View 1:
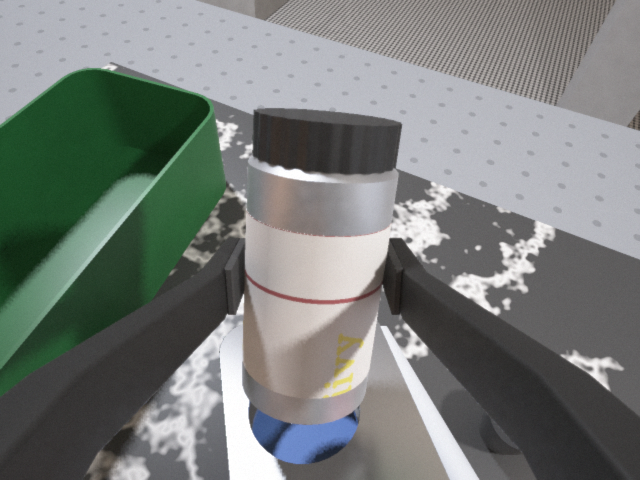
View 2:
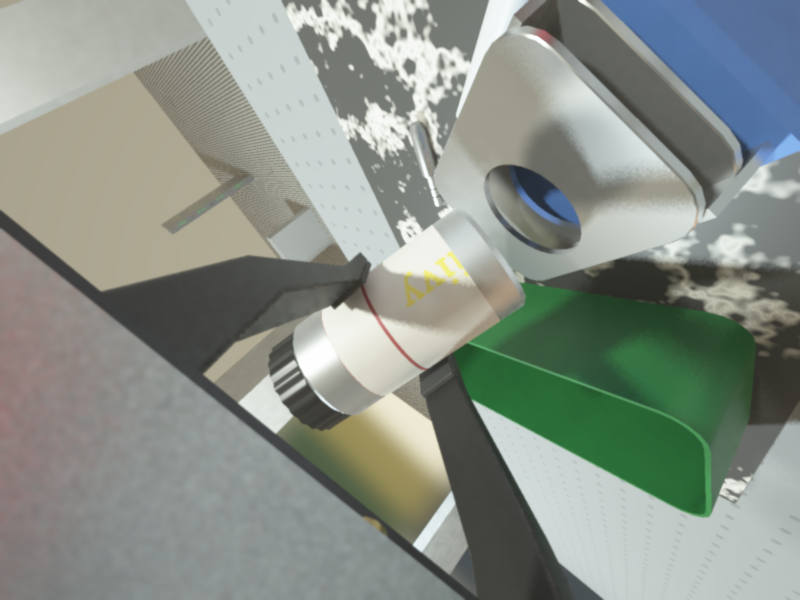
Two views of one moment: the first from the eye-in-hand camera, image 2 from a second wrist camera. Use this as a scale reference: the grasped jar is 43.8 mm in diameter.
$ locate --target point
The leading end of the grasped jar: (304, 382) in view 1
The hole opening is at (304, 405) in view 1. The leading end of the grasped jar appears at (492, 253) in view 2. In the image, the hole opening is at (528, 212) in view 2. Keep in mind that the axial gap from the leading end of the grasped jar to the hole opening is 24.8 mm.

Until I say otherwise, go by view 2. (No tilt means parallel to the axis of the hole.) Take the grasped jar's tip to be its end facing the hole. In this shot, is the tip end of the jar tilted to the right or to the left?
It's tilted to the right.
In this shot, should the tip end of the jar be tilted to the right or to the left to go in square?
It should be tilted to the left.
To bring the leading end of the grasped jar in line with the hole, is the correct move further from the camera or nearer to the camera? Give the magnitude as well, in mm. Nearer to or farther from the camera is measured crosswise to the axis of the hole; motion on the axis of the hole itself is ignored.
4.9 mm further
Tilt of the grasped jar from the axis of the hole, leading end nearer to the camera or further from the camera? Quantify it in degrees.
17° nearer
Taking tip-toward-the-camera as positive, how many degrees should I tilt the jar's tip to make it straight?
-17 degrees
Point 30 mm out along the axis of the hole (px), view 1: (302, 362)
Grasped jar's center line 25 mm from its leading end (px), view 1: (309, 321)
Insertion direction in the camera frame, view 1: [0.00, 0.77, 0.64]
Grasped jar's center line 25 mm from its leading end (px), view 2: (437, 292)
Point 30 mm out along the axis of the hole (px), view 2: (477, 265)
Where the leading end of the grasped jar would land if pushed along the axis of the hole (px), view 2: (535, 209)
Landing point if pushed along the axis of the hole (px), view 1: (305, 417)
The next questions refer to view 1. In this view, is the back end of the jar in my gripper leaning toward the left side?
No
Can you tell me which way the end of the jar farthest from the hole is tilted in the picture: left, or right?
Right
